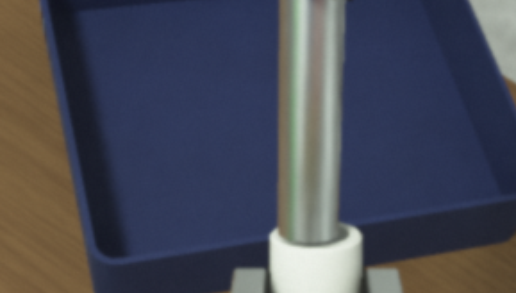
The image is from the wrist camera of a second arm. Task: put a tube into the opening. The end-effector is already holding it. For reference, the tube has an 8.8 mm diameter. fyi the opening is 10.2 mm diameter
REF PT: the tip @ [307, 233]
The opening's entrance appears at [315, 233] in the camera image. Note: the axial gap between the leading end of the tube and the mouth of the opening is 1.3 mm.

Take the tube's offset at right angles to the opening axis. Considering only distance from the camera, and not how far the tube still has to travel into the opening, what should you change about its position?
Move it farther from the camera
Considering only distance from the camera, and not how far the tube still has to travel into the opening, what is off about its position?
It is too close to the camera
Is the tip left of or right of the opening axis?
Left
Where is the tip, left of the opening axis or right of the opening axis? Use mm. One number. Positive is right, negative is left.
-1
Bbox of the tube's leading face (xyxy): [278, 224, 338, 242]
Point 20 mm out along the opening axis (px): [316, 100]
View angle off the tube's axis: 72 deg
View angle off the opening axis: 71 deg
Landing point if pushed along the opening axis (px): [307, 241]
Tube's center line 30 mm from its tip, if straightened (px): [307, 21]
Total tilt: 2 deg
